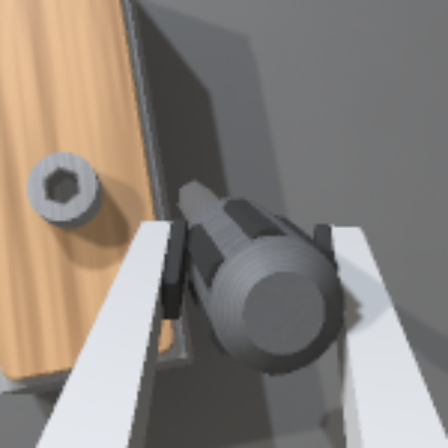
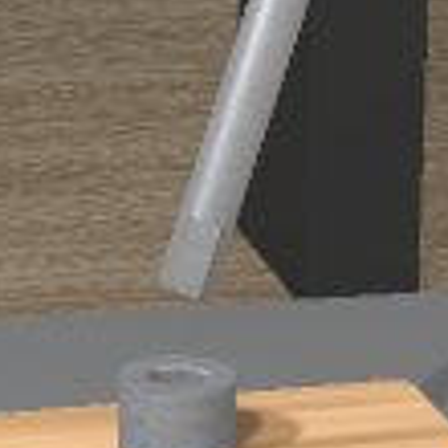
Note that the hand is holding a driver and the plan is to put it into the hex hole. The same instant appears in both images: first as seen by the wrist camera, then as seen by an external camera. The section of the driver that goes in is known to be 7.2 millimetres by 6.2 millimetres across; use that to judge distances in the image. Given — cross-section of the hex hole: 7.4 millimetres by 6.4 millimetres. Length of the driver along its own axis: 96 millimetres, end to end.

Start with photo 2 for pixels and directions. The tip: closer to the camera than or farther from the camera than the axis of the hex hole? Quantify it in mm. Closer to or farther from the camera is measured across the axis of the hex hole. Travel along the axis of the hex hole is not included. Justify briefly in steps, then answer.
Photo 2: tip at (182, 293), hex hole at (177, 374)
Photo 1: tip at (193, 197), hex hole at (61, 186)
Let g be the gap along the axis, d the offset away from photo 2's camera, and s the offset to the right in photo 2
s ≈ 0.6 mm
In photo 2 it looks 10.5 mm out along the axis: 0.94 g + 0.34 d = 10.5
In photo 1 it looks -19.1 mm out along the axis: 0.28 g - 0.69 d - 0.67 s = -19.1
Solving: g = 1.2 mm, d = 27.6 mm
Final answer: 27.6 mm farther

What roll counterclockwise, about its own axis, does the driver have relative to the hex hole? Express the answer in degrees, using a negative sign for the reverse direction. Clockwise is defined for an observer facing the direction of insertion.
-12

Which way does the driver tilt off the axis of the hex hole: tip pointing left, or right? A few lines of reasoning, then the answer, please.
Tip at (182, 293)
30 mm back along its center line: (255, 69)
If it were straight, that would be at (182, 63)
The difference has a component of 74.3 px right
At about 7.94 px/mm, that's 74.3 / 7.94 = 9.4 mm
Its top leans asin(9.4 / 30) = 18° that way, so its tip points left
Final answer: Left

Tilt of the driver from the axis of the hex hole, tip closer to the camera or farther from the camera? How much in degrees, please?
11 deg closer
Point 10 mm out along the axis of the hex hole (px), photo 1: (52, 175)
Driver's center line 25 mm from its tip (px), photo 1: (207, 215)
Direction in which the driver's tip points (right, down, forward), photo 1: [-0.15, -0.02, 0.99]
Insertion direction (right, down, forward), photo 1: [0.01, 0.31, 0.95]
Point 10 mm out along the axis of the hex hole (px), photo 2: (177, 296)
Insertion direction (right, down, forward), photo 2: [-0.03, 0.89, 0.45]
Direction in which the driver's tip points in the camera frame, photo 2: [-0.33, 0.91, 0.24]
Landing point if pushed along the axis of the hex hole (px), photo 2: (182, 302)
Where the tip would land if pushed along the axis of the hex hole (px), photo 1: (193, 198)
